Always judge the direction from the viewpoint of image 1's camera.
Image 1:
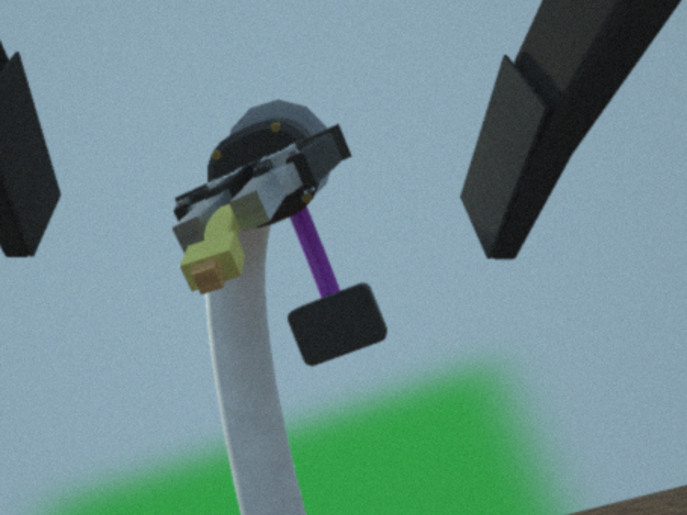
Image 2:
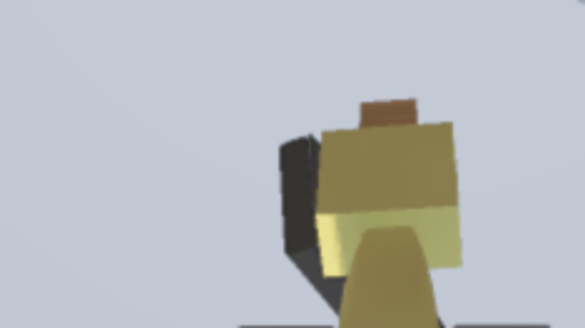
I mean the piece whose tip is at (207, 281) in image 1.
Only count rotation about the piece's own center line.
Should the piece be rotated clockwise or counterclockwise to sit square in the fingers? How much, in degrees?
Counterclockwise, 5 degrees
